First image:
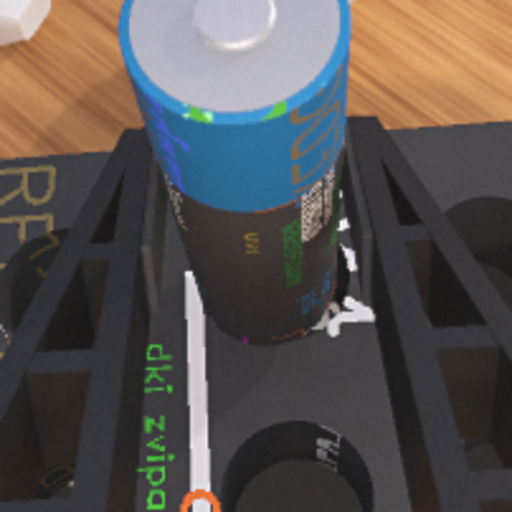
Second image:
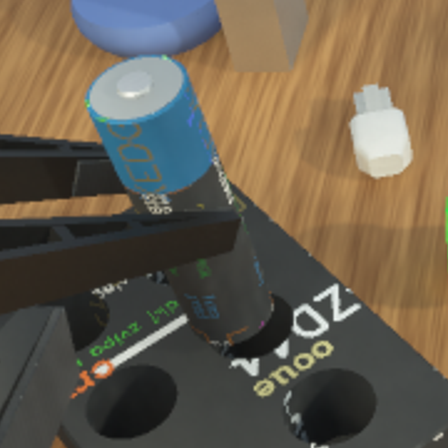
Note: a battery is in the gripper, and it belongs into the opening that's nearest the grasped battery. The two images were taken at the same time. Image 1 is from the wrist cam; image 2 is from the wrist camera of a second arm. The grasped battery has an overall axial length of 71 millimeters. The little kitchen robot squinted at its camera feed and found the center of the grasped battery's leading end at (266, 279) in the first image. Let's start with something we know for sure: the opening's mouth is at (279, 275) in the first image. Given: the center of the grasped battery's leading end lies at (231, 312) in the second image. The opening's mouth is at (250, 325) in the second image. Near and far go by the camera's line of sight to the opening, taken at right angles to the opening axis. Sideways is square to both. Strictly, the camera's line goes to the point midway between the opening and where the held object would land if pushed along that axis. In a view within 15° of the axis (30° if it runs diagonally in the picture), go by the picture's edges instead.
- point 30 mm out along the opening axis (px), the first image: (273, 191)
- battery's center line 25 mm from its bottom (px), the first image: (258, 215)
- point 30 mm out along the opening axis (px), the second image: (220, 240)
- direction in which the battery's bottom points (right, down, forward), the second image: [0.12, 0.61, 0.78]
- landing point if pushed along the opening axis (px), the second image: (236, 326)
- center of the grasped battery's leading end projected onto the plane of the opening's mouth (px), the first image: (268, 292)

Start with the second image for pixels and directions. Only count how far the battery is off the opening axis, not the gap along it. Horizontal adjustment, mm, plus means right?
3.2 mm

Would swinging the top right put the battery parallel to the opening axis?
yes

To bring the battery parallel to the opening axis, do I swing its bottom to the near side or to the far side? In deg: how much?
near side, 0.3°
